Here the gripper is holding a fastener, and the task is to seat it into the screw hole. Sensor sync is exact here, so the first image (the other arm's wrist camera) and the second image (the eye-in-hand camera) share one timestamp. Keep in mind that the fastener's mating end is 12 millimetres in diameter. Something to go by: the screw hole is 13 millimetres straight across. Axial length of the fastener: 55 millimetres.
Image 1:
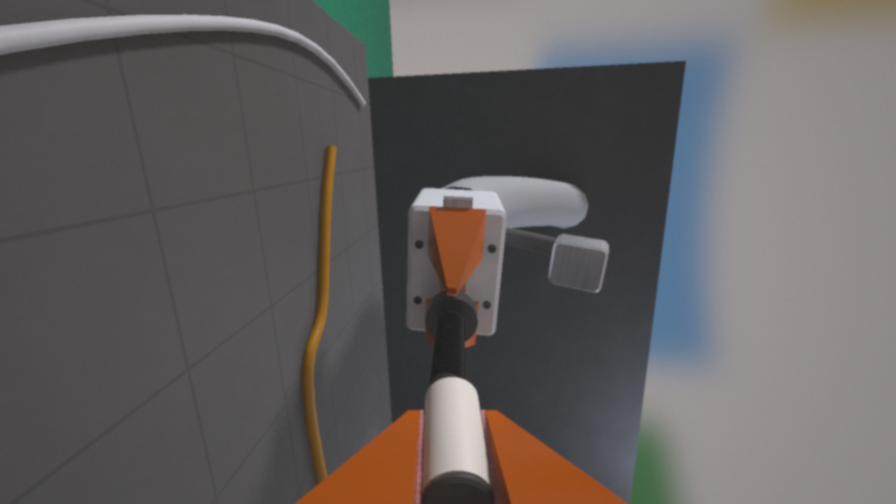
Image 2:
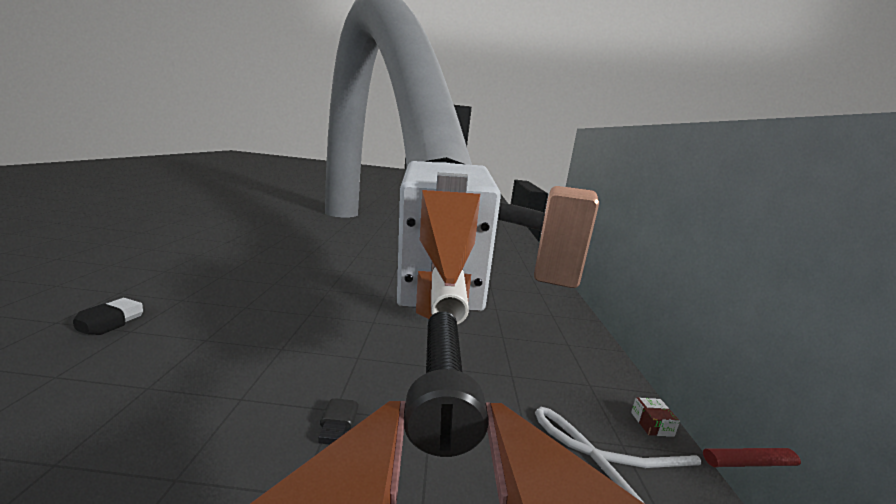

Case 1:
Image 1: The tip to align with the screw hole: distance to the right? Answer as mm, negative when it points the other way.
1

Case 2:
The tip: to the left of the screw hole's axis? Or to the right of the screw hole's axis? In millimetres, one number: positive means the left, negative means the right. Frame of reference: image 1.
1

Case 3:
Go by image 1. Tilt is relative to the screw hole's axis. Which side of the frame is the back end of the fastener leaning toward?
Right

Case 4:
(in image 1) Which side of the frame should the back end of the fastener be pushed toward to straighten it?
Left

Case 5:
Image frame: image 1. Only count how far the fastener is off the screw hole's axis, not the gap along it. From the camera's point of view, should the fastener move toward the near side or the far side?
Toward the near side.

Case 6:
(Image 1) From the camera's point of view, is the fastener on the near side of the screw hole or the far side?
The far side.

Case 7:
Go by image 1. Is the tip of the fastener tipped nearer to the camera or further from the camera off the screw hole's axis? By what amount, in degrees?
0°

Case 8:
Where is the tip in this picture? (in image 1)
(446, 389)

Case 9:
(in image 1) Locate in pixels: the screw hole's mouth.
(451, 398)

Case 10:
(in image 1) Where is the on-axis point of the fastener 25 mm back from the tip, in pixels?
(449, 347)

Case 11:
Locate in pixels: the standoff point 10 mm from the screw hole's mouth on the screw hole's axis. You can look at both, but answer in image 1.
(450, 377)

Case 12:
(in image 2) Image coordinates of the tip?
(442, 323)

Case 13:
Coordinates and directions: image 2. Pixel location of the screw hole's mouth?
(450, 310)

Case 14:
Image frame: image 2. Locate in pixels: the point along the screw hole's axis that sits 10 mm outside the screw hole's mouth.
(450, 324)

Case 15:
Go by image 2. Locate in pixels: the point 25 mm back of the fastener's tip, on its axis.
(443, 361)

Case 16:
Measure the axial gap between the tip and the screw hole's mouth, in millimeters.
8

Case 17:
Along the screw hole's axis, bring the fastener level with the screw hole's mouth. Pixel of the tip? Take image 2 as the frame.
(442, 312)

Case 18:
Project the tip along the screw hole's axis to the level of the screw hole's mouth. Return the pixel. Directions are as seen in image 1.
(447, 407)

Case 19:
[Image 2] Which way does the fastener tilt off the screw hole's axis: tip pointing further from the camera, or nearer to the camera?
further
